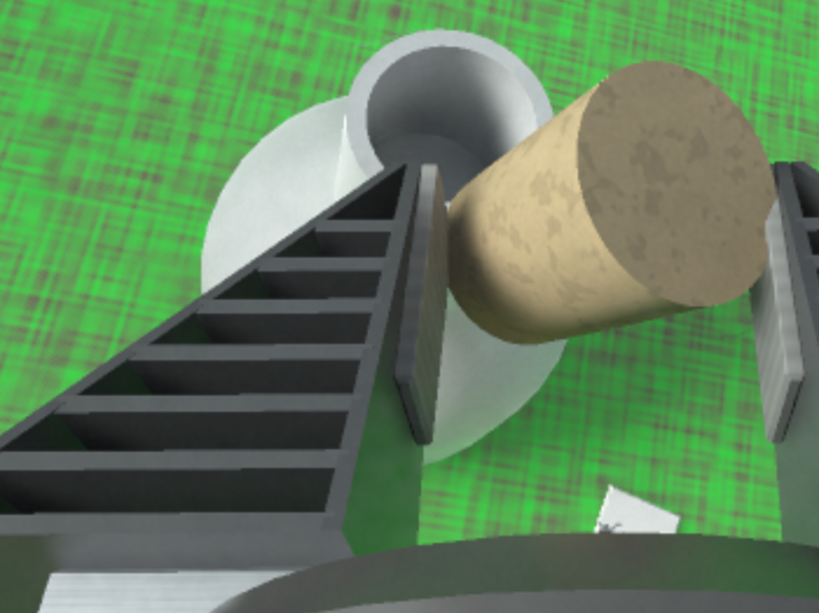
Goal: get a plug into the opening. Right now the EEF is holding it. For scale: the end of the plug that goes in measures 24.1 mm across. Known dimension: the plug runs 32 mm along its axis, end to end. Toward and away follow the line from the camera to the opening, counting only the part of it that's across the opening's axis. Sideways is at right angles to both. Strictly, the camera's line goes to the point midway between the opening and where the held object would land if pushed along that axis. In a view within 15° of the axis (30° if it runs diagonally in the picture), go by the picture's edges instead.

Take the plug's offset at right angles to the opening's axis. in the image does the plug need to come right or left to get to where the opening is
left
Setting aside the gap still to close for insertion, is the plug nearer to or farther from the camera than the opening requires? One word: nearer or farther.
nearer
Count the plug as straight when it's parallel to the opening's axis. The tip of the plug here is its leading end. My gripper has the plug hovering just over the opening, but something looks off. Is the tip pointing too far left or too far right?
Too far left.
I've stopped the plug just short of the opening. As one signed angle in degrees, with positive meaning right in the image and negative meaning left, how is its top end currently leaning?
17.1°
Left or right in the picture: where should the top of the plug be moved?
Left
